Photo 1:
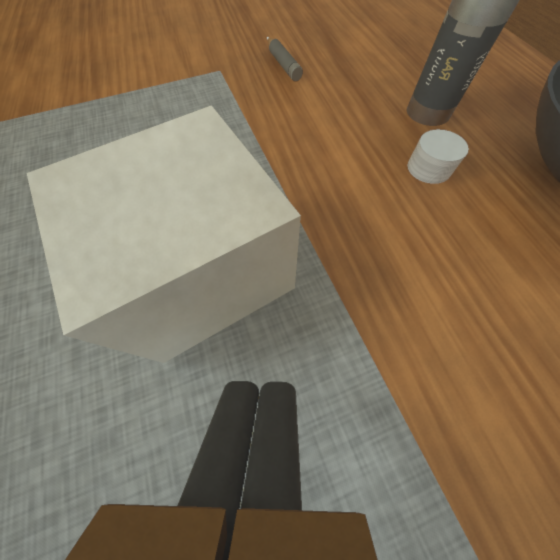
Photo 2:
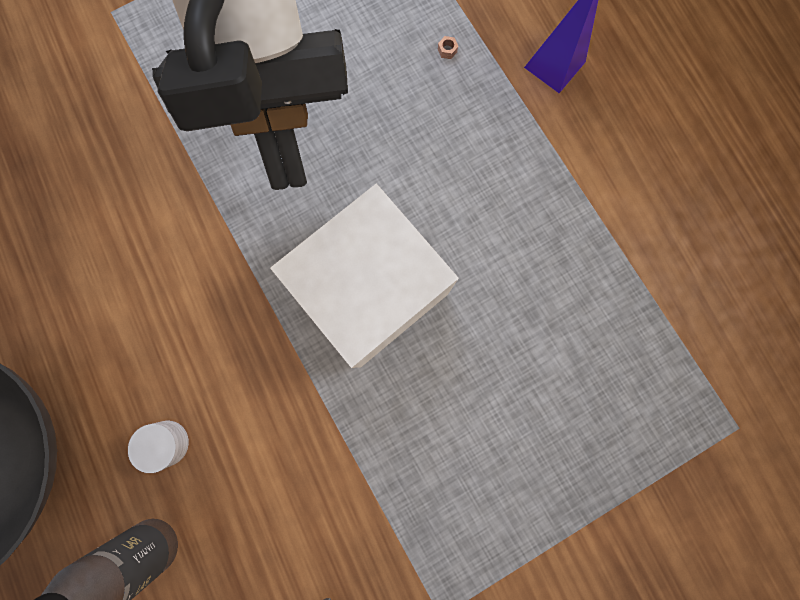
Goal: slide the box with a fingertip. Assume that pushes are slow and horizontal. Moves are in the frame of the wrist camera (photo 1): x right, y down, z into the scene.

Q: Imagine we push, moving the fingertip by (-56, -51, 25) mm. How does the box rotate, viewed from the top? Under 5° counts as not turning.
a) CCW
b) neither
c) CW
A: c
